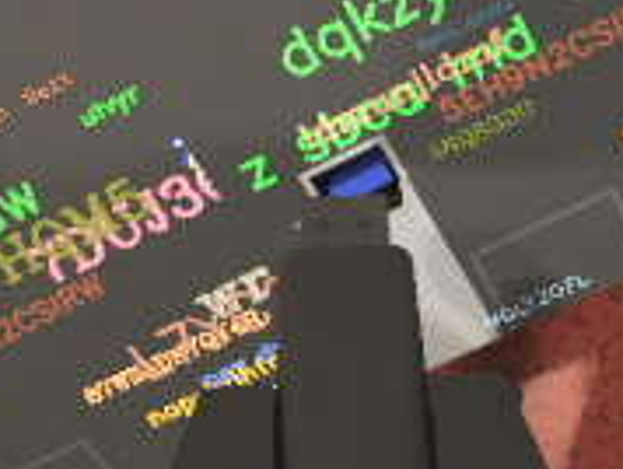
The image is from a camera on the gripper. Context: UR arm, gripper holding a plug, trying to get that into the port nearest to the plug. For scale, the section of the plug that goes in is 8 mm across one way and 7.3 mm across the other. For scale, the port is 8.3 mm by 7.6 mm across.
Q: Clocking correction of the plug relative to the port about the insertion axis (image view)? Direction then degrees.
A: CCW 26 deg

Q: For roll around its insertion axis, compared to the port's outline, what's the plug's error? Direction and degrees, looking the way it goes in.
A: Clockwise 26°

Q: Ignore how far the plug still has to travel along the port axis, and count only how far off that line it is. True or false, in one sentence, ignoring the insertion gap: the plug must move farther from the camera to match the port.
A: True, it must move farther from the camera.

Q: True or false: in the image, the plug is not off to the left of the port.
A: False
